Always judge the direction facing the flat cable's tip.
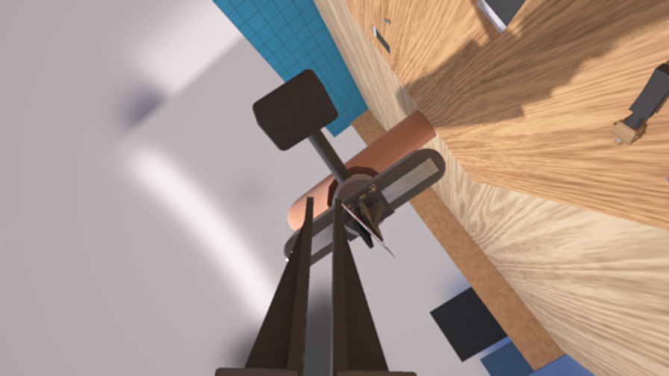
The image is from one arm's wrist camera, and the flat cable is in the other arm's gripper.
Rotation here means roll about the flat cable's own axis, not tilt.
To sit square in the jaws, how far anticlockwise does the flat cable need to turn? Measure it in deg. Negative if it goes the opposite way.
-13
